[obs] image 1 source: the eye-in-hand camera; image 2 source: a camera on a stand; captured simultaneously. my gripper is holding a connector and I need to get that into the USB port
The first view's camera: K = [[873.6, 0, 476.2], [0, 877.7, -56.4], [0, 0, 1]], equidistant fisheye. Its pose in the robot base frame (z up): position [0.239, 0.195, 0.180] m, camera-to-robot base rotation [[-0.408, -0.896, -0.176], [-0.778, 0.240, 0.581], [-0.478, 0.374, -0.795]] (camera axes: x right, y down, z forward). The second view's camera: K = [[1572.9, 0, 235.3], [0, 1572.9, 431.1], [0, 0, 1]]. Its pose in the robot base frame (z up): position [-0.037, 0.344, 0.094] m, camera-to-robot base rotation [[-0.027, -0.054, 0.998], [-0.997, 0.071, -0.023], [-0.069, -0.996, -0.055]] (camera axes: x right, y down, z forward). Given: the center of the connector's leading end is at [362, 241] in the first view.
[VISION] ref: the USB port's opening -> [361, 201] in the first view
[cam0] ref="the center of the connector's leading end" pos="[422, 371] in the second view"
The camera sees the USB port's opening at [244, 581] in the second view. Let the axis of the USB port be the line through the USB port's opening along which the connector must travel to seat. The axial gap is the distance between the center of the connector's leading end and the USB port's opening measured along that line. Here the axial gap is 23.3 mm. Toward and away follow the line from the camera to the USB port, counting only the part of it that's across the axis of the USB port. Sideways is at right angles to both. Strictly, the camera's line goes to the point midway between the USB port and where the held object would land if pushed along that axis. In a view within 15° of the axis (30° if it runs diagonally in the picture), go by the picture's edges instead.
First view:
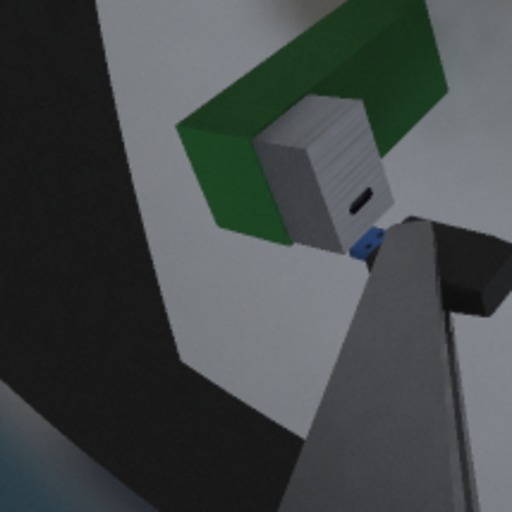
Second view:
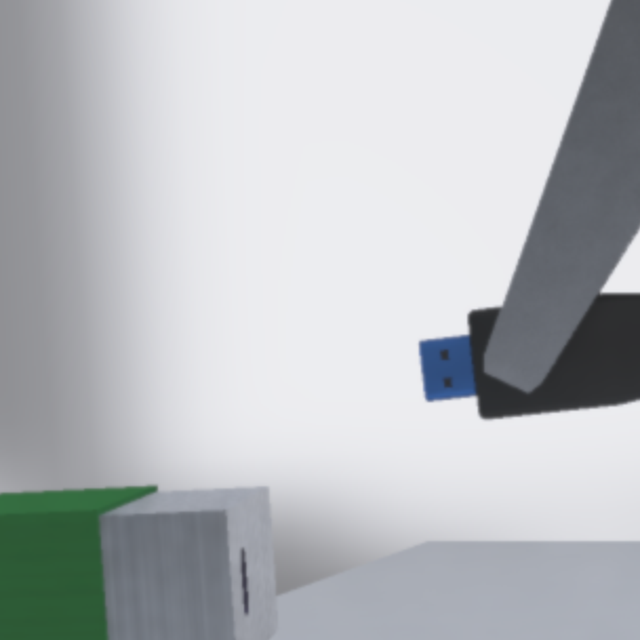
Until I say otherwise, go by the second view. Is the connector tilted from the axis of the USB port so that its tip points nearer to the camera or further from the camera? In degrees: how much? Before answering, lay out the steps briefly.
If it were straight, the connector would be seen about 85° from end-on
It's seen about 83° from end-on
Its tail end leans 85 - 83 = 2° nearer to the camera, so its tip points further from the camera
Answer: 2 degrees further

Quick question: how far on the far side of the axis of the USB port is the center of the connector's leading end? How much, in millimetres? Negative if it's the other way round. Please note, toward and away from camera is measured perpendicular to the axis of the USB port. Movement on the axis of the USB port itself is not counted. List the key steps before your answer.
The second view: tip at [422, 371], USB port at [244, 581]
The first view: tip at [362, 241], USB port at [361, 201]
Let g be the gap along the axis, d the offset away from the second view's camera, and s the offset downward in the second view
s ≈ -26.3 mm
In the second view it looks 24.6 mm out along the axis: 0.98 g + 0.21 d + 0.01 s = 24.6
In the first view it looks 7.4 mm across the axis (down is positive): -0.8 d - 0.6 s = 7.4
Solving: g = 23.1 mm, d = 10.5 mm
Answer: 10.5

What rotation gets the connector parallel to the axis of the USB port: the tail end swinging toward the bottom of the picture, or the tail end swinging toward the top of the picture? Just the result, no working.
down

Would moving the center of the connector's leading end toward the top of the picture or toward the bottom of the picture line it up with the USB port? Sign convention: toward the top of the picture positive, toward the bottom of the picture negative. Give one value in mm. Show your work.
Tip at [422, 371], USB port at [244, 581]
Gap along the axis ≈ 23.3 mm
Pushed straight in, it lands at [250, 382]
Its miss has a component of 198.5 px toward the top of the picture
Scale that way ≈ 7.55 px/mm
Offset = 198.5 / 7.55 = 26.3 mm
Answer: -26.3

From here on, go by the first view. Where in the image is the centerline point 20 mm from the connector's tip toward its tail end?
[450, 267]

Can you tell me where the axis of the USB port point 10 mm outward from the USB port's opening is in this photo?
[396, 207]

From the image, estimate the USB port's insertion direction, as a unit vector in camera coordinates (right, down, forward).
[-0.85, 0.03, 0.52]

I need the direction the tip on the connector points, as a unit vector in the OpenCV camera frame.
[-0.83, -0.02, 0.56]

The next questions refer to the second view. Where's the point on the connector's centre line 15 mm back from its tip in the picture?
[536, 357]

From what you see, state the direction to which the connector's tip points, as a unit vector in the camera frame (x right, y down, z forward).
[-0.96, 0.11, 0.24]

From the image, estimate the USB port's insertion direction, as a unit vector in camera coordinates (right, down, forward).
[-0.98, 0.06, 0.21]

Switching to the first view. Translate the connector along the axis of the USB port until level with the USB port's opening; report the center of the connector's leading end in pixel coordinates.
[273, 220]

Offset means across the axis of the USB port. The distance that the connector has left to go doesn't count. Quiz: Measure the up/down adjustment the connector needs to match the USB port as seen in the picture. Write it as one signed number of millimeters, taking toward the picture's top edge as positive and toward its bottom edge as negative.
+8.1 mm

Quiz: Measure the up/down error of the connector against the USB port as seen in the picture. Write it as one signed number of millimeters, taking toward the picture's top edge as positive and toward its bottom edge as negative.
-8.1 mm
